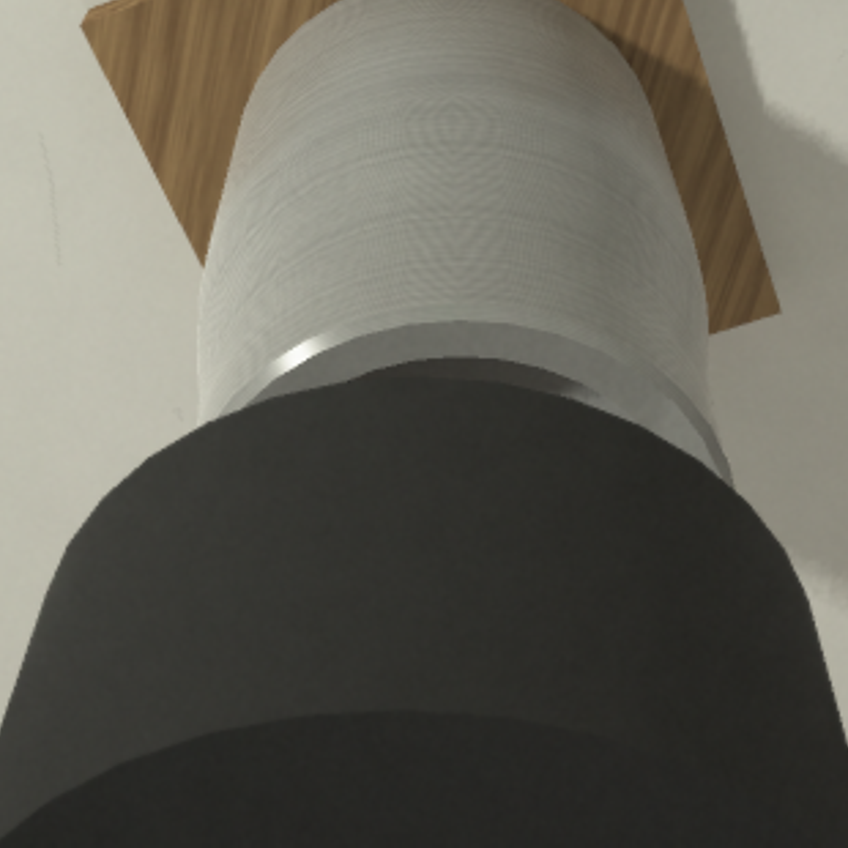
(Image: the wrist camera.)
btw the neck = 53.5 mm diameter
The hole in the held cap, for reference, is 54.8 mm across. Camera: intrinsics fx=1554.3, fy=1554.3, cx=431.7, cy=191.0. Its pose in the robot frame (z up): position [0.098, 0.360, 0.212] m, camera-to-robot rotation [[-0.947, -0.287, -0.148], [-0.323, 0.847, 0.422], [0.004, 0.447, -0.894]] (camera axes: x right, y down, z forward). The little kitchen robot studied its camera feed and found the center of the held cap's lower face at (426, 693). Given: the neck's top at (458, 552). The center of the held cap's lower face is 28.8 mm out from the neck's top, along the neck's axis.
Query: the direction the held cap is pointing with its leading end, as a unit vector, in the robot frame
[-0.01, -0.04, -1.00]
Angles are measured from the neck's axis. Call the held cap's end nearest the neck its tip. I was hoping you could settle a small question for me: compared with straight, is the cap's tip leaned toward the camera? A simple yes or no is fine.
Yes
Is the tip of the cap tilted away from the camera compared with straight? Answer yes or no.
no
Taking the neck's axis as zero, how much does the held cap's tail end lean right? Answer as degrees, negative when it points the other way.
-2
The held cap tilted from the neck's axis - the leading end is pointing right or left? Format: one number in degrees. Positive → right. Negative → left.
+2
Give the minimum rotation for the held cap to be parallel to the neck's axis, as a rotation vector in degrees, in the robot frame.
[2, -1, 0]
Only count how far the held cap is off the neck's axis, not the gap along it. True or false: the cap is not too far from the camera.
True
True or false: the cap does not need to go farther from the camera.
False
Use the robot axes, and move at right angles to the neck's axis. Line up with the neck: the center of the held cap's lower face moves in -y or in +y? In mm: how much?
9 mm +y
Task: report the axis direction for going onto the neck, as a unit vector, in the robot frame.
[0.00, 0.00, -1.00]
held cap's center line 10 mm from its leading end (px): (423, 802)
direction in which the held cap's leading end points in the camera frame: [0.02, -0.48, 0.88]
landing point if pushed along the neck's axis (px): (426, 462)
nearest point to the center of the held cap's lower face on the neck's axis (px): (466, 793)
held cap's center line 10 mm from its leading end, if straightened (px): (426, 799)
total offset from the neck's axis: 11 mm
